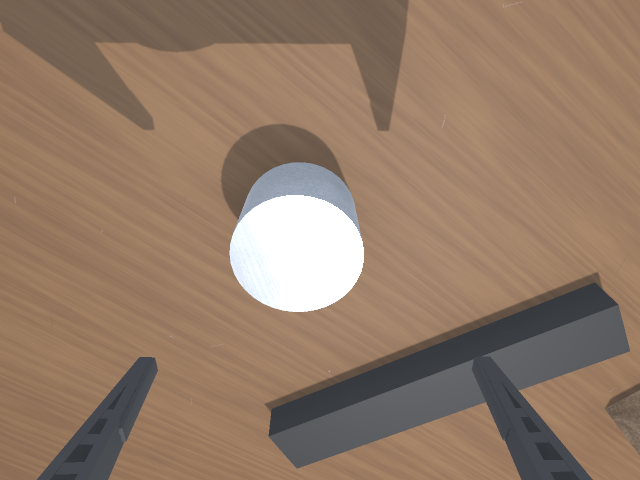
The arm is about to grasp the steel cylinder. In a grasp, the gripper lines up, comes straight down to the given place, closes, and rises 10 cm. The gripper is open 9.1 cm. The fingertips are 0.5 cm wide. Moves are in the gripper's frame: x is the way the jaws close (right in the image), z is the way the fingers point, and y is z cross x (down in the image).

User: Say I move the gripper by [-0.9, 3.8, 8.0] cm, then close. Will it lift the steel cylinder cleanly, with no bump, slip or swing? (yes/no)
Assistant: no

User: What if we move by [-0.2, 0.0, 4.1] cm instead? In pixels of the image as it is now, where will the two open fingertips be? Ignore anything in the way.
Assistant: [188, 284] and [433, 284]

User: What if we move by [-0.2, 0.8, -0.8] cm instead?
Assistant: [146, 405] and [470, 404]
